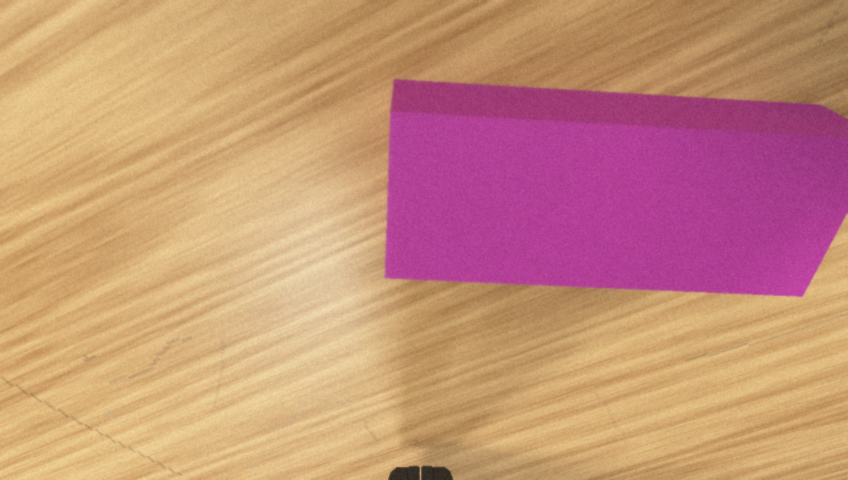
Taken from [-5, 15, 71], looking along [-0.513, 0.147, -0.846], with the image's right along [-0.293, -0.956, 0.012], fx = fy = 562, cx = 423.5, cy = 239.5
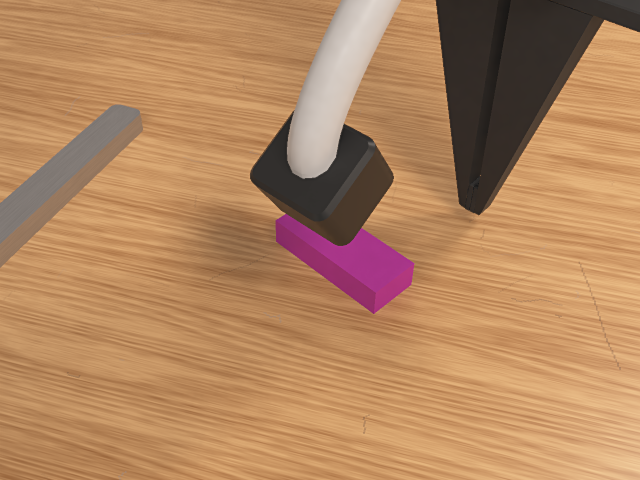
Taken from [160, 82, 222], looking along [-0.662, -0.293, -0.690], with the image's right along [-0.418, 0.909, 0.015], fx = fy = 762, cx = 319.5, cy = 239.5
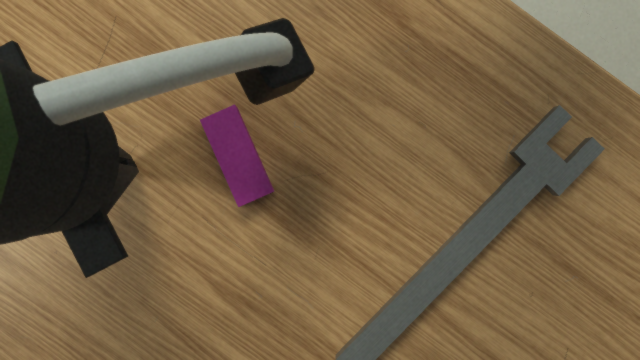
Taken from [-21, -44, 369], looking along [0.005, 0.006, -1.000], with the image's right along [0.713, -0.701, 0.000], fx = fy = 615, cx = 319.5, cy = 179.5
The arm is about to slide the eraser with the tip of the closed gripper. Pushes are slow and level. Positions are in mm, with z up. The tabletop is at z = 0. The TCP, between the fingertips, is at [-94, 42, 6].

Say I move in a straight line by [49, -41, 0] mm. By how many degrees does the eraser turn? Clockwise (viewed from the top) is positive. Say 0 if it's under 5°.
0
